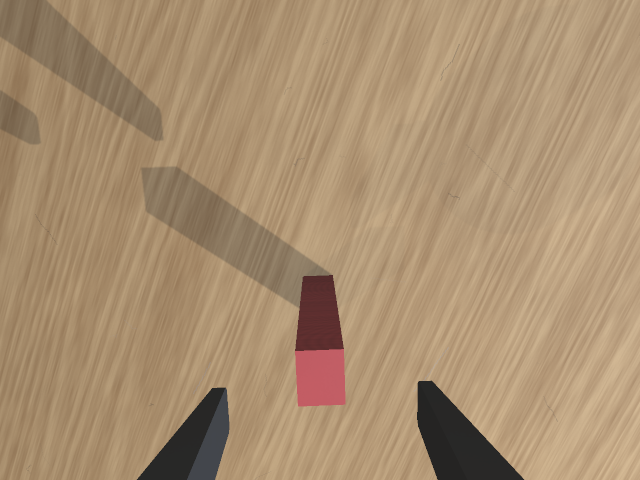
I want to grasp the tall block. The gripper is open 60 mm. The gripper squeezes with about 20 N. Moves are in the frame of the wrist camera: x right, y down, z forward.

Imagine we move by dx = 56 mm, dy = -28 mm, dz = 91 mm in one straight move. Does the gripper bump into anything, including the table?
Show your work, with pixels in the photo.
Path of the gripper's tip: (322, 404) to (427, 286)
Height above the table: 146 mm to 52 mm
After 42 mm, a finger hits the tall block at (295, 363).
Answer: Yes
